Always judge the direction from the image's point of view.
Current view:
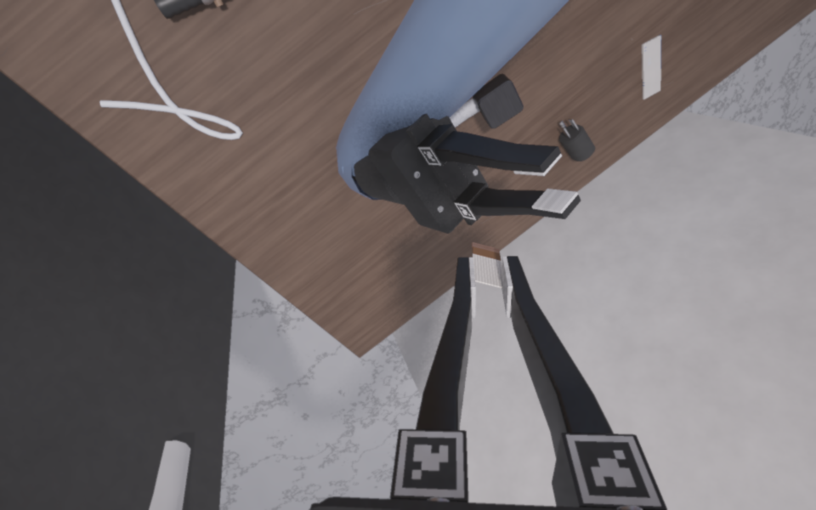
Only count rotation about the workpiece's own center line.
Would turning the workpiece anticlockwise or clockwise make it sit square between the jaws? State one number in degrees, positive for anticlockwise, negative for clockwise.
18
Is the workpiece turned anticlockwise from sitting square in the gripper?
no
